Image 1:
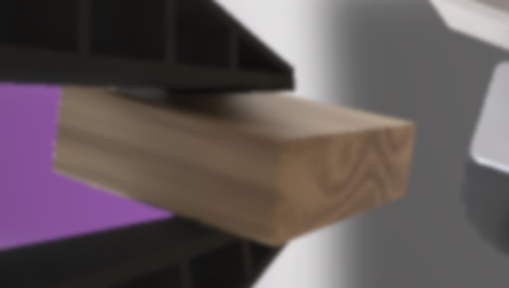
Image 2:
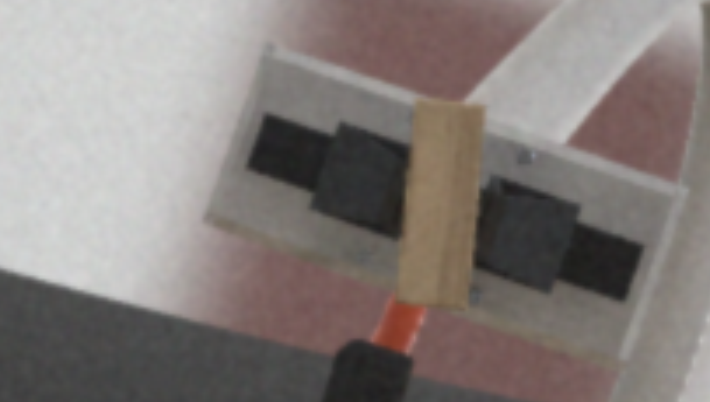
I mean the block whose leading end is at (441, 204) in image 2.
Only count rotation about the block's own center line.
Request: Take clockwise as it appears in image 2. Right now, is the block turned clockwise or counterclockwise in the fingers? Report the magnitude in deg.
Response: 14° counterclockwise
